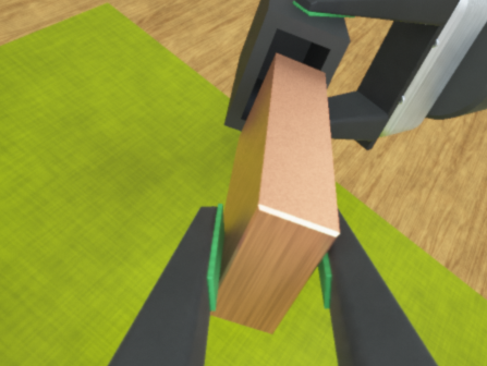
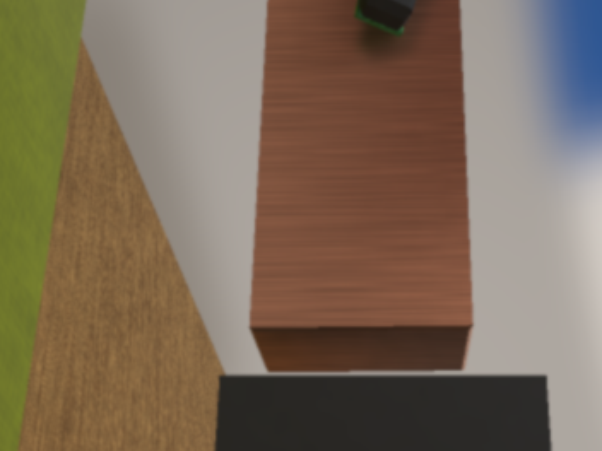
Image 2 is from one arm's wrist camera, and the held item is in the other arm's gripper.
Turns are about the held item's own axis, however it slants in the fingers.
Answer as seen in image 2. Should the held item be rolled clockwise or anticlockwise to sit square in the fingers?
clockwise

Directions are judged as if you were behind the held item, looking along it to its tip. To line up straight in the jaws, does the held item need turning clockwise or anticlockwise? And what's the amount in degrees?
23.0 deg anticlockwise

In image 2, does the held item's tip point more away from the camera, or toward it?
toward

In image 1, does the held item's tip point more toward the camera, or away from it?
away

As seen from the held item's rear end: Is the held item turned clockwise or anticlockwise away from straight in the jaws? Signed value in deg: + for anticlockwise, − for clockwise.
-23.0
